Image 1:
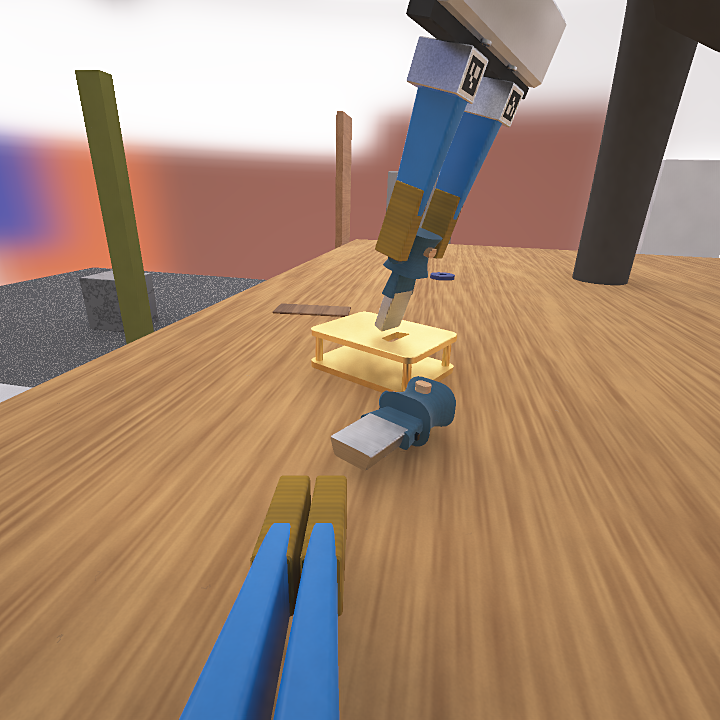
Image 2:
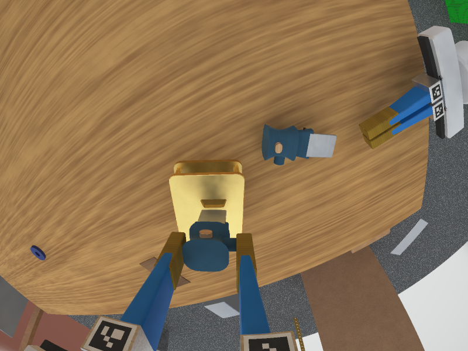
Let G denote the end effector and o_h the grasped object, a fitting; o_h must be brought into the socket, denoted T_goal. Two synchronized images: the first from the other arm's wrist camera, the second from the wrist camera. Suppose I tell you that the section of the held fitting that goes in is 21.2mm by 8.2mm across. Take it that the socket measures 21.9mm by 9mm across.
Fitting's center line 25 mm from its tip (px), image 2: (211, 228)
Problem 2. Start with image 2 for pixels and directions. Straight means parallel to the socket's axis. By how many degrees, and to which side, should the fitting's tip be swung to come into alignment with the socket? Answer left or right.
5 degrees, left
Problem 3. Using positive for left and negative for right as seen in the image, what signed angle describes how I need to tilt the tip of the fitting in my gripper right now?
5°
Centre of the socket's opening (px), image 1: (394, 336)
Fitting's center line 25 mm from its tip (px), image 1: (398, 289)
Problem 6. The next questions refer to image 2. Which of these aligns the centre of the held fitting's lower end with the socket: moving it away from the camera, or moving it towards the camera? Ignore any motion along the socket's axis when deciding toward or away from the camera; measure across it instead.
Towards
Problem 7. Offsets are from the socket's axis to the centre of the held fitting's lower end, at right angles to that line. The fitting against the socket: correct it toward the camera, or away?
toward the camera
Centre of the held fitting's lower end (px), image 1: (386, 326)
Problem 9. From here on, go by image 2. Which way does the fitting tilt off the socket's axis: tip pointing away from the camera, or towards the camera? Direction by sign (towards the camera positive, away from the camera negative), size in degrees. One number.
-16
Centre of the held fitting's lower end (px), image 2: (214, 214)
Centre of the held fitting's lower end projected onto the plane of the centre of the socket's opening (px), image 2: (214, 210)
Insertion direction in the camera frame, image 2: [-0.06, -0.50, 0.86]
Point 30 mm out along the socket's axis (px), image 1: (398, 289)
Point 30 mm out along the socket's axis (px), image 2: (213, 228)
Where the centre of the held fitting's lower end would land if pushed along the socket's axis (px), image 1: (385, 334)
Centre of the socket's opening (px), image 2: (213, 203)
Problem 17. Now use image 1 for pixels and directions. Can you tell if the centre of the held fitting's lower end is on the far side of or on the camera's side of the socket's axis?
Far side
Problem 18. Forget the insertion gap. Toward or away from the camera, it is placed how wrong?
Too far away from the camera
